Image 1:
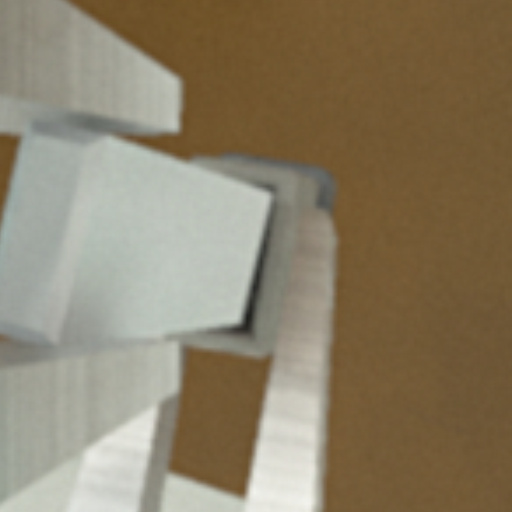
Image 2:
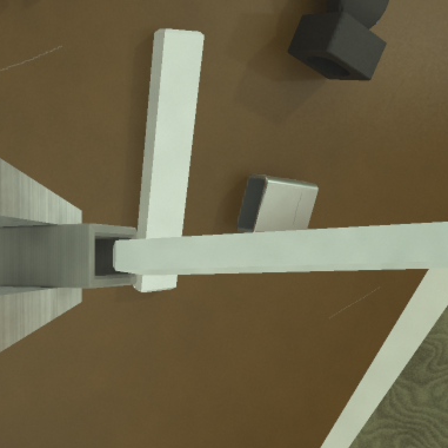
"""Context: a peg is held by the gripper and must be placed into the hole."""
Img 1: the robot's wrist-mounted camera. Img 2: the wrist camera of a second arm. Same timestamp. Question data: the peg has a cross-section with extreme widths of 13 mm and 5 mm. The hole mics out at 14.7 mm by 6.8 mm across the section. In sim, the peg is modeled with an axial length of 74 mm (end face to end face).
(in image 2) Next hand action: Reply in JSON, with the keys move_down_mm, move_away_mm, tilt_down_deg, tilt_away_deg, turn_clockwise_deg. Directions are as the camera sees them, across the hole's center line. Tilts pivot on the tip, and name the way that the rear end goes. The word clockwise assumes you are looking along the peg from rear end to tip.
{"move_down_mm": -0.5, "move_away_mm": -0.5, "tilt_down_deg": 2, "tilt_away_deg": -1, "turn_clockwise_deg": -5}
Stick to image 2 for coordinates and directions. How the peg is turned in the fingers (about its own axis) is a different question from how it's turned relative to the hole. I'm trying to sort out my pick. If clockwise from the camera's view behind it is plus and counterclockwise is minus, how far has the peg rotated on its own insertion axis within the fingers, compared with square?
14°
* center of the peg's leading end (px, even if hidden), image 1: (232, 252)
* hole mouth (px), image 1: (228, 256)
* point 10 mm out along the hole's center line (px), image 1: (215, 257)
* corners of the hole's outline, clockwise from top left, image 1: (206, 177), (274, 187), (250, 335), (183, 324)
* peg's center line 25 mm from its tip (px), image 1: (186, 248)
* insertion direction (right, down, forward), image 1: [0.17, -0.10, 0.98]
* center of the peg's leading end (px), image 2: (126, 259)
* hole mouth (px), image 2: (116, 256)
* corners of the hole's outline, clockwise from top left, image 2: (96, 235), (133, 237), (133, 274), (96, 276)
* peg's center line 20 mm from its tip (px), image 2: (240, 254)
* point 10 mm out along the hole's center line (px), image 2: (169, 255)
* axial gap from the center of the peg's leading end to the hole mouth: 2 mm
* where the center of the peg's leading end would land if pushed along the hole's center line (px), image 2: (117, 259)
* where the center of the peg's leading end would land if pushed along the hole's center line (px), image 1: (234, 252)
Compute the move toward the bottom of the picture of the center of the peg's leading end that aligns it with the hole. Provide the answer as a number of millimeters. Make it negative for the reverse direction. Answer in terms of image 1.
0
